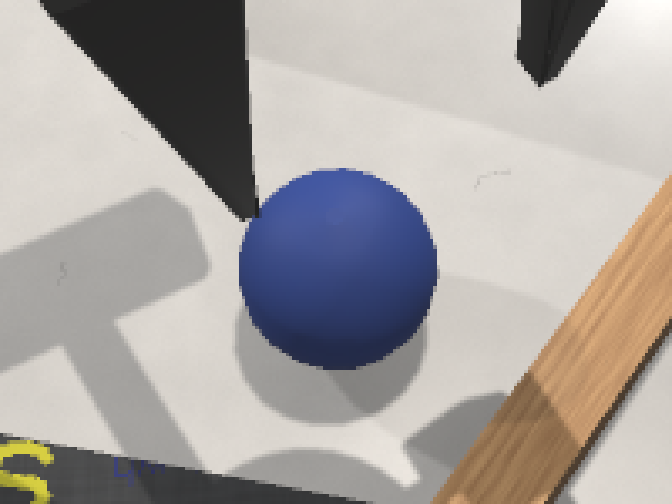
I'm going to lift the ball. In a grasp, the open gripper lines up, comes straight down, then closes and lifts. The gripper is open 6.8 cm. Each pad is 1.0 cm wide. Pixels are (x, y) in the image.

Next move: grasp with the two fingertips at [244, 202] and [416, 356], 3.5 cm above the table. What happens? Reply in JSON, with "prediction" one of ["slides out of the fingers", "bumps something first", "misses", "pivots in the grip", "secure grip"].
{"prediction": "secure grip"}
